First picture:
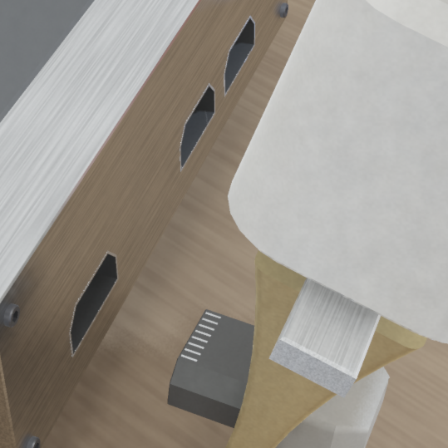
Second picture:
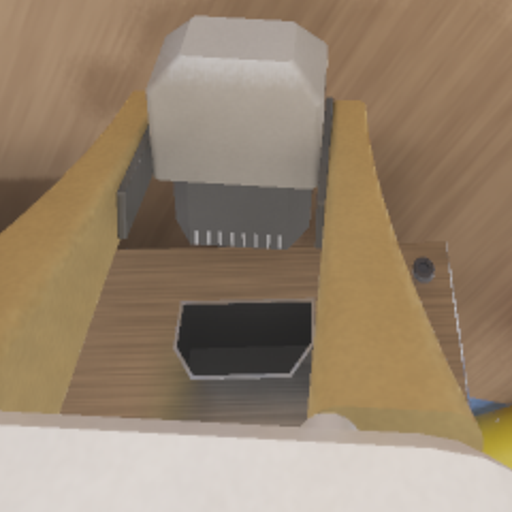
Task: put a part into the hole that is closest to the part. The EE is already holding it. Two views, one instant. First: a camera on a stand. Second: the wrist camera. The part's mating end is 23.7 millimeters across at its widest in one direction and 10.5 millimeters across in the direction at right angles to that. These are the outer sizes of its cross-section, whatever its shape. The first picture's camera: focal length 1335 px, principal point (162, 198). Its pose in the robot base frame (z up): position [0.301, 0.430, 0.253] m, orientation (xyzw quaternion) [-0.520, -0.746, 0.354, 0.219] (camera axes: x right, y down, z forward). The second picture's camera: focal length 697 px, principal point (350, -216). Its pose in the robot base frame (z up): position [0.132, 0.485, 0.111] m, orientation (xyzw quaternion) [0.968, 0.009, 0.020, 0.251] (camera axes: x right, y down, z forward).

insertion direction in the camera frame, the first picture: [-0.93, -0.21, 0.30]
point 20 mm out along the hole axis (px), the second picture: (239, 279)
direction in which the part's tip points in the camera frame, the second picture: [-0.05, 0.92, 0.40]
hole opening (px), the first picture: (93, 297)
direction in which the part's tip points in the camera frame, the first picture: [-0.92, -0.30, 0.25]
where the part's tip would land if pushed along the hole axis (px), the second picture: (248, 282)
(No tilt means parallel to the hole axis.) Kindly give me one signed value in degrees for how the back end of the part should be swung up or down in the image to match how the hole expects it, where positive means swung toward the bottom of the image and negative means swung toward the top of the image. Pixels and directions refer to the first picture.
-5°
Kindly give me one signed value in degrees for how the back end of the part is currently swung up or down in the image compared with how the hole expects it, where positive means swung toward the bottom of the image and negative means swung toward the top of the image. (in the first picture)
+5°
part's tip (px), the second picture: (243, 218)
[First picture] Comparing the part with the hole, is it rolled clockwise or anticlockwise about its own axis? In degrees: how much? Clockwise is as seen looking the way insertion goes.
4 degrees clockwise
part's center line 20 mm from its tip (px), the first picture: (276, 380)
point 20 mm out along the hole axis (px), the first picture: (180, 319)
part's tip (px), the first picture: (189, 350)
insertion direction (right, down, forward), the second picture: [-0.03, 0.87, 0.49]
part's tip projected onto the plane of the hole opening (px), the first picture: (97, 326)
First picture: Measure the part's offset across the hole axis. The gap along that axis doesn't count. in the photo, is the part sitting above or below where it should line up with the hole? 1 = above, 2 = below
2
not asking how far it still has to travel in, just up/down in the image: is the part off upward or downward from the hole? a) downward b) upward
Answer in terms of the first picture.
a
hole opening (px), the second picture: (244, 337)
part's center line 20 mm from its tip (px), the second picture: (242, 138)
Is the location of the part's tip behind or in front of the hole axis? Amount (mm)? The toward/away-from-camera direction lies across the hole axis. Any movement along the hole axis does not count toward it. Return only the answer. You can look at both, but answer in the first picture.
6.9 mm behind
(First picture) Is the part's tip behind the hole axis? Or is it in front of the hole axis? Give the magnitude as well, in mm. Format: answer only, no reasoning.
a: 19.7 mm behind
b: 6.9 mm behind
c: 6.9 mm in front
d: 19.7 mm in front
b
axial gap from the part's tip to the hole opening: 21.8 mm
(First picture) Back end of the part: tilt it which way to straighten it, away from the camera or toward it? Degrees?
Toward the camera, 3°
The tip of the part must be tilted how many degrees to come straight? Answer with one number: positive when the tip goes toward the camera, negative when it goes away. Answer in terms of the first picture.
-3°
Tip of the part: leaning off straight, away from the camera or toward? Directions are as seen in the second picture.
Toward
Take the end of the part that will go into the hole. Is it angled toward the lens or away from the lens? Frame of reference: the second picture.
Toward the lens
